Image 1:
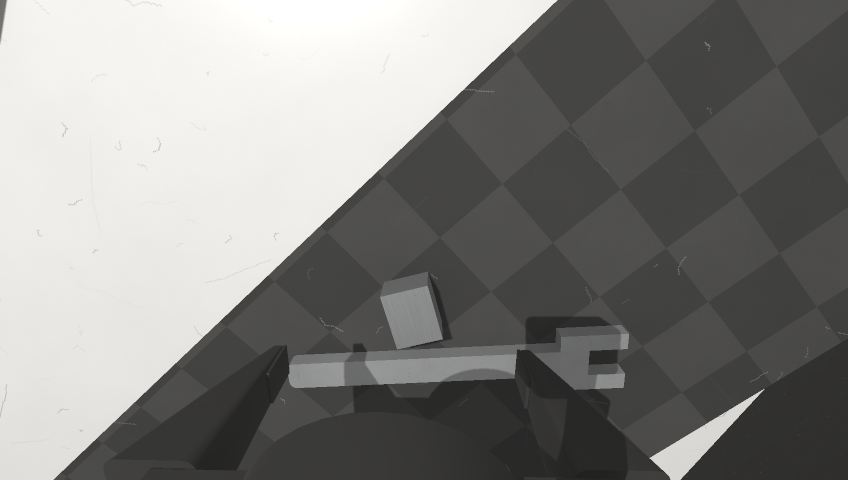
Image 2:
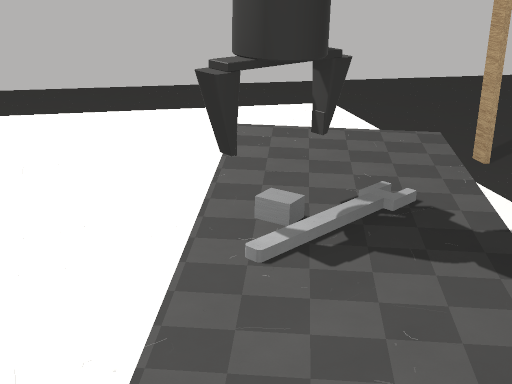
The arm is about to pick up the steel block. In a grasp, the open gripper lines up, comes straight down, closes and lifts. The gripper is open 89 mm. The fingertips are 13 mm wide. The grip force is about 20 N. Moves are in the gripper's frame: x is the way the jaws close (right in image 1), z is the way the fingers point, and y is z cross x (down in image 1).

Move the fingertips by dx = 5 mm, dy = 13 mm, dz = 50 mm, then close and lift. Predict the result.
It's held firmly, and lifts cleanly.

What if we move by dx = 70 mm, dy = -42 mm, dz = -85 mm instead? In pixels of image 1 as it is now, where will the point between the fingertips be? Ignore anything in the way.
[810, 458]

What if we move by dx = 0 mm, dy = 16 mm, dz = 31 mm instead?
[406, 350]

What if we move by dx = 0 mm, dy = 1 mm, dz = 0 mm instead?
[400, 362]
